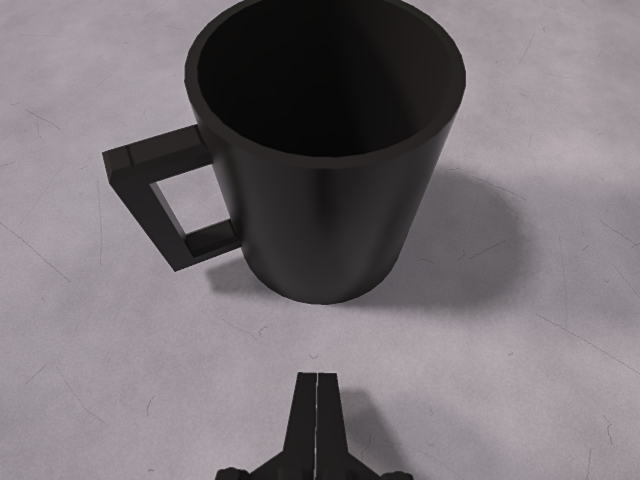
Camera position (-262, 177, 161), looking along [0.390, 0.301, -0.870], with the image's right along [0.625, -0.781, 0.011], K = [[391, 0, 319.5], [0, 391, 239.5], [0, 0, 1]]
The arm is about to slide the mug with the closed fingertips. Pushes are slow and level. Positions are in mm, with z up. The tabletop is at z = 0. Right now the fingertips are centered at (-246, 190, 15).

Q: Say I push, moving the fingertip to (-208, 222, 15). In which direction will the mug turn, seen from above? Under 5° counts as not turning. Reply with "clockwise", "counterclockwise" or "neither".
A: neither

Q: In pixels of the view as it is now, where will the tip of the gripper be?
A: (313, 268)

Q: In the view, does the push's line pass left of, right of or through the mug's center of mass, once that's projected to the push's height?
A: Through it

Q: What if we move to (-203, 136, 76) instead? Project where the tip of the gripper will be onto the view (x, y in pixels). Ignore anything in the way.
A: (634, 356)

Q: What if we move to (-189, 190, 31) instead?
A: (413, 261)
